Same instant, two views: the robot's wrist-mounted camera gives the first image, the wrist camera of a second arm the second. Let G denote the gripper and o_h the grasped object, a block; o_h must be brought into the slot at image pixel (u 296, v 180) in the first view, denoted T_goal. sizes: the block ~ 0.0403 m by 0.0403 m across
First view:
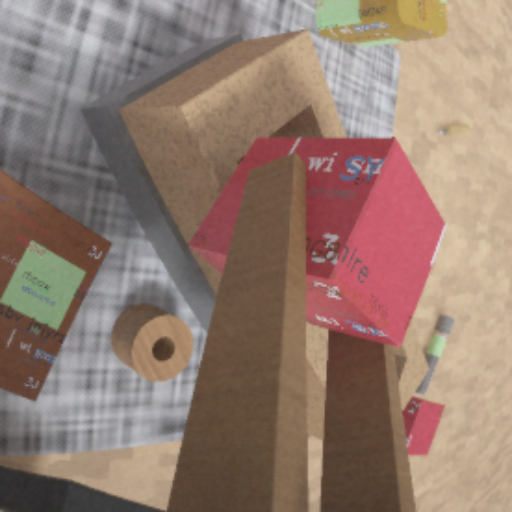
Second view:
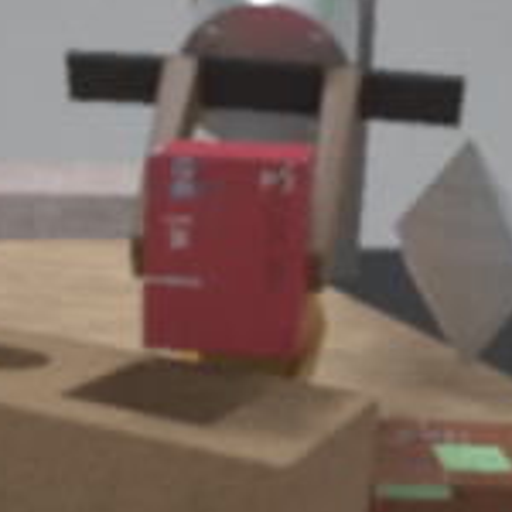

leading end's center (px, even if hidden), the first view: [259, 227]
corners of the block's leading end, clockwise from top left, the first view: [255, 140], [315, 212], [264, 307], [189, 243]
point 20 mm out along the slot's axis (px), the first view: [339, 183]
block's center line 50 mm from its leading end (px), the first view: [397, 248]
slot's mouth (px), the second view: [168, 391]
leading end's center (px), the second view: [227, 335]
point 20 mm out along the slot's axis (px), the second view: [172, 314]
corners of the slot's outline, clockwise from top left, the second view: [54, 395], [136, 360], [275, 386], [205, 427]
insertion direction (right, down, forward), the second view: [-0.05, 0.97, 0.24]
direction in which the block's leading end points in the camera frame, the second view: [-0.03, 0.97, 0.26]
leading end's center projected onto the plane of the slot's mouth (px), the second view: [225, 367]
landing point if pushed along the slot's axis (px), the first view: [240, 223]
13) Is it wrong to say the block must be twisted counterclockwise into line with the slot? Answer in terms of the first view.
Yes
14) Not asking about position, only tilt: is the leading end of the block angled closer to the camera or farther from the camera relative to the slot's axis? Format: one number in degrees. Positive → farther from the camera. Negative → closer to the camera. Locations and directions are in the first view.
-2
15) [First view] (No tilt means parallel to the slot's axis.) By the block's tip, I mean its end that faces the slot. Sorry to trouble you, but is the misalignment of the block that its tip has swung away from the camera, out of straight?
No
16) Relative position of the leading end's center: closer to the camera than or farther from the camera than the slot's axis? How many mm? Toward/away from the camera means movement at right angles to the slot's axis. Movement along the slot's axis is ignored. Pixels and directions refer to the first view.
closer, 24 mm
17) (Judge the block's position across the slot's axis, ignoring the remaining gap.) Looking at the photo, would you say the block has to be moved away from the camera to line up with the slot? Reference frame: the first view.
Yes
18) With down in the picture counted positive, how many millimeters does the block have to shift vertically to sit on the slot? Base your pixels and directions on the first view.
-17 mm
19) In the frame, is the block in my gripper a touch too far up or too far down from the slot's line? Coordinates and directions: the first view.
down
